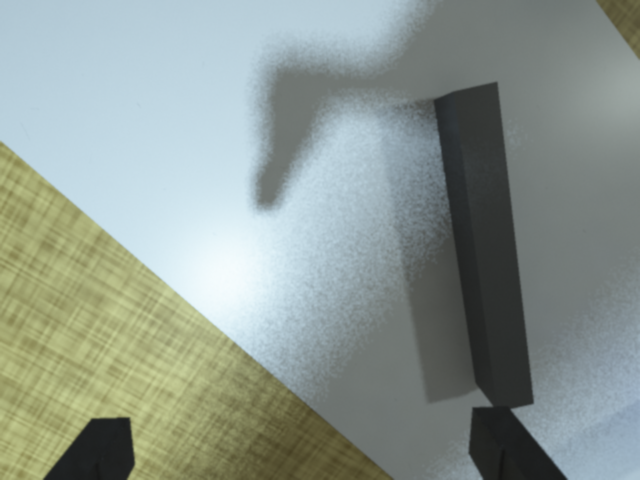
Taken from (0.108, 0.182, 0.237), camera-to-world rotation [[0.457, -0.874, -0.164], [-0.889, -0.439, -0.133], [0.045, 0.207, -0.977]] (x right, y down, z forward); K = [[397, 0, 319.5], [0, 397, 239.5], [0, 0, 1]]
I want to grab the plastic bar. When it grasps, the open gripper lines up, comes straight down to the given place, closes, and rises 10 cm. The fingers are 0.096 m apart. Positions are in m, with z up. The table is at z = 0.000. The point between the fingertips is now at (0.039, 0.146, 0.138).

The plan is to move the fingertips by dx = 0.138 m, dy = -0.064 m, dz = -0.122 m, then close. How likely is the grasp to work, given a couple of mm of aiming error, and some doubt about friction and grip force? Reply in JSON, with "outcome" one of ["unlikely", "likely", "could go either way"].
{"outcome": "likely"}

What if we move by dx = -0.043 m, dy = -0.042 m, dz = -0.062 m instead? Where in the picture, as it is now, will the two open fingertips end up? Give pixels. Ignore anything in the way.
(240, 454) and (444, 448)

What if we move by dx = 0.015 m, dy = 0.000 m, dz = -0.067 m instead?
(209, 306) and (426, 302)

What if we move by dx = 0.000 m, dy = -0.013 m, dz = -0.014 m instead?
(190, 424) and (485, 416)

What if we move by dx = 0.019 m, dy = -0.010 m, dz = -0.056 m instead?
(229, 318) and (458, 313)

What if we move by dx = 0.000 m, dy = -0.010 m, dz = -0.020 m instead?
(185, 409) and (469, 401)

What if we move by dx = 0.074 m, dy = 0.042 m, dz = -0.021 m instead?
(120, 131) and (450, 132)
